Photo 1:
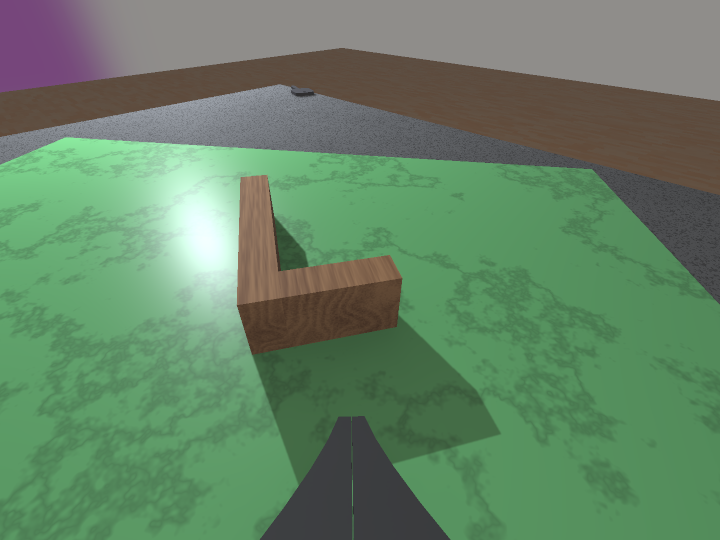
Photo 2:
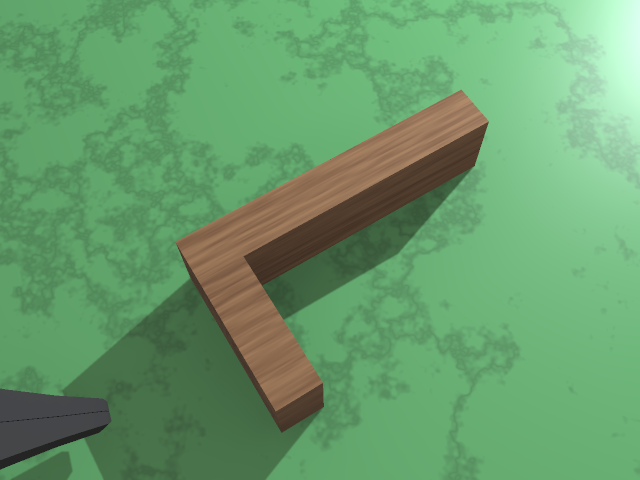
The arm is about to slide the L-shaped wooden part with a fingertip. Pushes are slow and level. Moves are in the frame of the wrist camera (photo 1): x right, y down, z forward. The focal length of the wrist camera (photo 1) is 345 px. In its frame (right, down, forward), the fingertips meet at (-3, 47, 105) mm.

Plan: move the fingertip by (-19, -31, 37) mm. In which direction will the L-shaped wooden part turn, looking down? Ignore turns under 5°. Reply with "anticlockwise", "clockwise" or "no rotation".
no rotation
